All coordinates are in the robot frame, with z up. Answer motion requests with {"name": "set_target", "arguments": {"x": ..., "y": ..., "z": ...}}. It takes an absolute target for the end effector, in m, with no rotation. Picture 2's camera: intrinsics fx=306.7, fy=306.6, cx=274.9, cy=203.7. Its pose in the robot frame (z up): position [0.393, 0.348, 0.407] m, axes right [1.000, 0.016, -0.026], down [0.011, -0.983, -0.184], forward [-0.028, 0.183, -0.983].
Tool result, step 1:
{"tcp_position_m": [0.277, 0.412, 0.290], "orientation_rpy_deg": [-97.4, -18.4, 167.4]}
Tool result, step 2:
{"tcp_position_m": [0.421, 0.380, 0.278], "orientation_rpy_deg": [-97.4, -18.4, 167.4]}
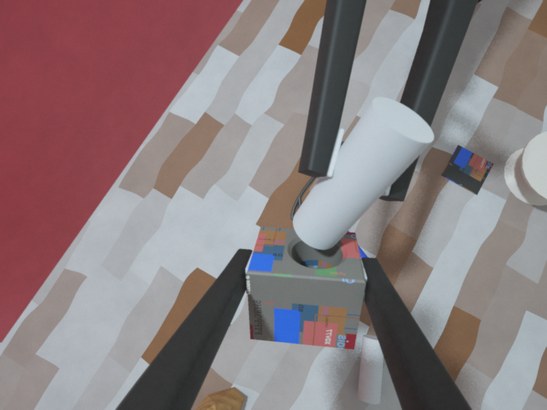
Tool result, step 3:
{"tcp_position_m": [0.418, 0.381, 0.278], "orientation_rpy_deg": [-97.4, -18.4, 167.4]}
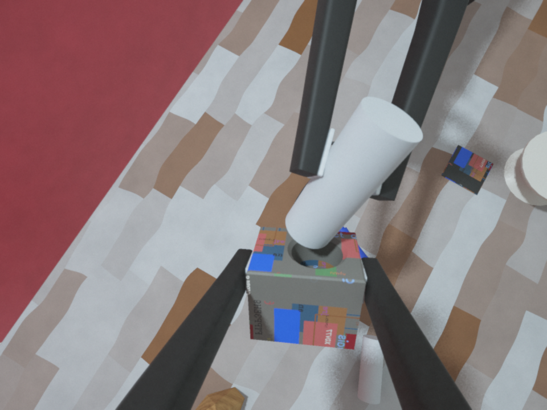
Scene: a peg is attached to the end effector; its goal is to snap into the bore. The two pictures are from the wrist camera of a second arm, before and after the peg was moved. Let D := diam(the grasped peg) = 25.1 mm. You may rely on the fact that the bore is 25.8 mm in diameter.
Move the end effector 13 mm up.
{"name": "set_target", "arguments": {"x": 0.418, "y": 0.381, "z": 0.291}}

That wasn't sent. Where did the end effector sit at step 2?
[0.421, 0.380, 0.278]

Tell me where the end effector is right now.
[0.418, 0.381, 0.278]
